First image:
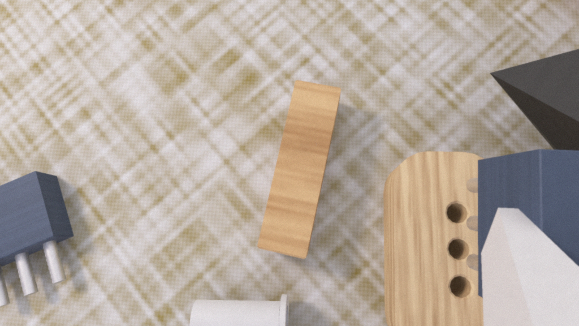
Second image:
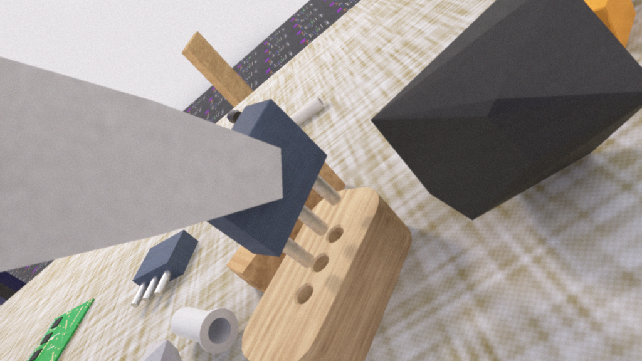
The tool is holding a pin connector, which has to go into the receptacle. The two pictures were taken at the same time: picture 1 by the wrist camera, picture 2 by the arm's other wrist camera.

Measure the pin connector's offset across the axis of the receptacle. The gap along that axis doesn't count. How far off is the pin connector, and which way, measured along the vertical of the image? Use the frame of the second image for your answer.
8.7 mm toward the top
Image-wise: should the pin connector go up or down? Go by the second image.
Down
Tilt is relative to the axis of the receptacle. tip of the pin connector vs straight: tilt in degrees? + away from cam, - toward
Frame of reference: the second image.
+6°
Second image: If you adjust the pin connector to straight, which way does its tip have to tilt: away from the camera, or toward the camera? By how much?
Toward the camera, 6 degrees
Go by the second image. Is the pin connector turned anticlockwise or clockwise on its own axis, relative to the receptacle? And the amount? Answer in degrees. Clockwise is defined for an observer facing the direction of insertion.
1° clockwise
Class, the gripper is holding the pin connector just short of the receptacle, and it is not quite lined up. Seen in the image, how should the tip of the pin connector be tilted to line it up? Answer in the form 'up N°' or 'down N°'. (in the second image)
down 4°
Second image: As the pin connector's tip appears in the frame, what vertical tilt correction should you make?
Tip tilted down
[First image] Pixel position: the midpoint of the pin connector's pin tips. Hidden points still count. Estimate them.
(473, 223)
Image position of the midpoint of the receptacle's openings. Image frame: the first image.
(459, 249)
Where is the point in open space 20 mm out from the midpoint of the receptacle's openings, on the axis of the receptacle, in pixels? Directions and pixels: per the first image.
(484, 251)
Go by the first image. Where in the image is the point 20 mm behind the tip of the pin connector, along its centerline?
(508, 228)
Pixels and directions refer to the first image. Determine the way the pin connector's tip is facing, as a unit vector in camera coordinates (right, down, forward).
[0.00, 0.09, 1.00]
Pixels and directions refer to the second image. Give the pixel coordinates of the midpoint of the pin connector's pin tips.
(322, 229)
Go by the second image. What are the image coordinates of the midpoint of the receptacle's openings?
(319, 262)
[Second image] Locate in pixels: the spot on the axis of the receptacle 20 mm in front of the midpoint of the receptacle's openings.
(281, 227)
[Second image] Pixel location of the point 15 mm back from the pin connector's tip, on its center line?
(294, 205)
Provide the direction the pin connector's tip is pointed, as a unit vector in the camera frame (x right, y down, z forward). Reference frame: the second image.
[0.61, 0.58, 0.55]
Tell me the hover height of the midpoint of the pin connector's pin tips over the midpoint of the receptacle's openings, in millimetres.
7.0
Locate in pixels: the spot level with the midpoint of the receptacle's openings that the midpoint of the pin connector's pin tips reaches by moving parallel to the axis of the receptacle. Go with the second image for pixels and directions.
(335, 241)
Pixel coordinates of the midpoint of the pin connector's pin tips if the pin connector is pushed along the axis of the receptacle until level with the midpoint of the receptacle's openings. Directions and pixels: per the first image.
(465, 223)
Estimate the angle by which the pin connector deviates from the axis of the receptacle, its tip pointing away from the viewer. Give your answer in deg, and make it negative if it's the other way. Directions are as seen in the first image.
-4
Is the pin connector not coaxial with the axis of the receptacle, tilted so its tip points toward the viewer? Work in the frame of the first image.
Yes
